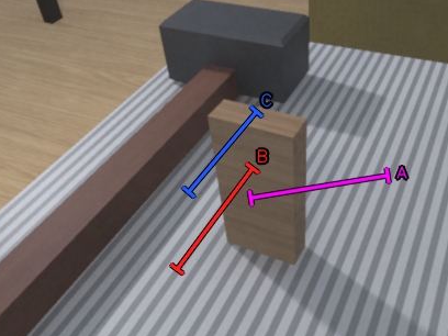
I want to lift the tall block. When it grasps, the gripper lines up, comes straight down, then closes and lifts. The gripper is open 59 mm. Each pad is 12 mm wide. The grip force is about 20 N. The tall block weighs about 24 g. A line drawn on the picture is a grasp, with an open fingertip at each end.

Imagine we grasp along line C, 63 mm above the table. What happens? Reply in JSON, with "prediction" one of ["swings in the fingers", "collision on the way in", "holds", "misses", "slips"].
{"prediction": "holds"}
